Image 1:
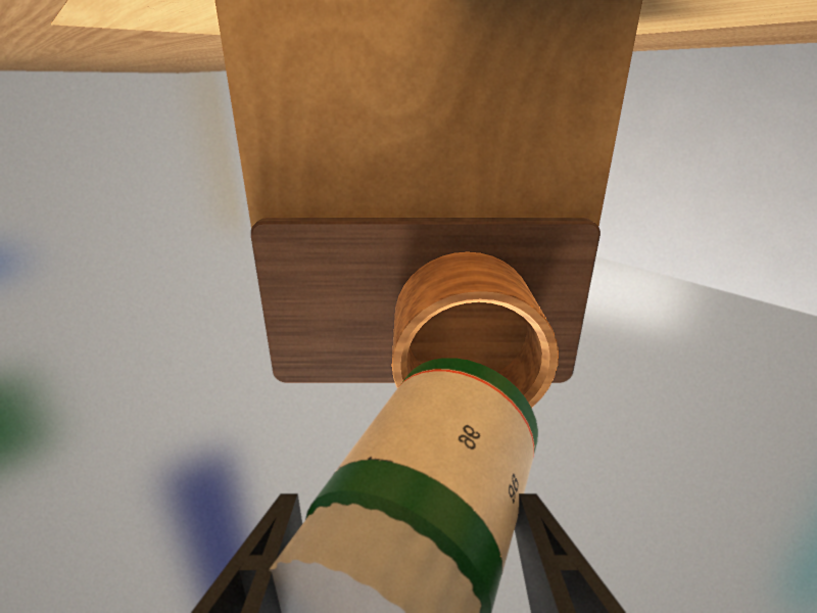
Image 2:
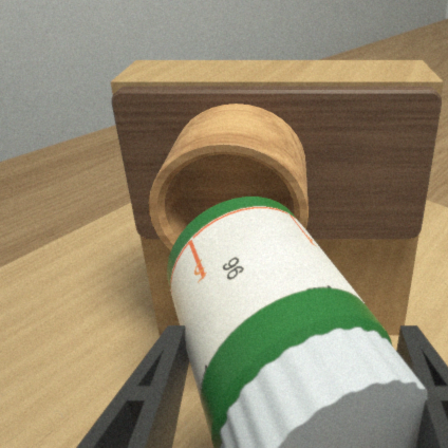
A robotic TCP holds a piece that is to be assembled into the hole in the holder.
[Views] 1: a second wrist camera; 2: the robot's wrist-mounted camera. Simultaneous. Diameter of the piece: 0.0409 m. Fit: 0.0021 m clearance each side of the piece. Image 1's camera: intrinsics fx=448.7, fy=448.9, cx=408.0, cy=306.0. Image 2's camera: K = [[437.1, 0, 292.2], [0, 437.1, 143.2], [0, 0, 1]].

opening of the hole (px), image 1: [474, 366]
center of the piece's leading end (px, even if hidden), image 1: [466, 415]
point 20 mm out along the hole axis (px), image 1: [484, 404]
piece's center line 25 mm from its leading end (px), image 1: [435, 479]
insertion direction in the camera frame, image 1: [0.00, -0.44, 0.90]
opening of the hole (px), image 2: [228, 214]
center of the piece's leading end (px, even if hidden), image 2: [236, 254]
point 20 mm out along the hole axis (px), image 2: [220, 253]
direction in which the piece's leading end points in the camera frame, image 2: [-0.41, -0.38, 0.83]
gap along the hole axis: 0.0224 m
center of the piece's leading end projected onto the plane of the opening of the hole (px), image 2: [243, 210]
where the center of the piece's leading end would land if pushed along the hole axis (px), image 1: [458, 370]

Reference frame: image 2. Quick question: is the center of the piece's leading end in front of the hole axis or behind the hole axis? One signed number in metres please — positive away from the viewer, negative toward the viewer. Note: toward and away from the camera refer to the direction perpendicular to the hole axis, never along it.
-0.0029

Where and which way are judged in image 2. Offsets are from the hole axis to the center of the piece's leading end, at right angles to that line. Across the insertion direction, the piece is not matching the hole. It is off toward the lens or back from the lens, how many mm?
Toward the lens, 2.9 mm.

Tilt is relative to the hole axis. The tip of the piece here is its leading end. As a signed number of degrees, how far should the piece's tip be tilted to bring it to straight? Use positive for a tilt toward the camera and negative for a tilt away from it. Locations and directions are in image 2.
+7°

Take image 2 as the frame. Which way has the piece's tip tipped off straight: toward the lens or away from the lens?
Away from the lens, by 7°.

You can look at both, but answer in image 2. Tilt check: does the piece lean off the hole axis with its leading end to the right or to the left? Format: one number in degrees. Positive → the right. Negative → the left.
-23

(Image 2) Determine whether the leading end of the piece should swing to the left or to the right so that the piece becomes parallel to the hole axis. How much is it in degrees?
23 deg right

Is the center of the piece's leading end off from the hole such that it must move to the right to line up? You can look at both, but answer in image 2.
no

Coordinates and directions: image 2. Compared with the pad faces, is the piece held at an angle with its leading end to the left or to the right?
left

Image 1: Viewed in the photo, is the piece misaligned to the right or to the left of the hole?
Left

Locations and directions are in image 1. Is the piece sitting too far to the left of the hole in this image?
Yes
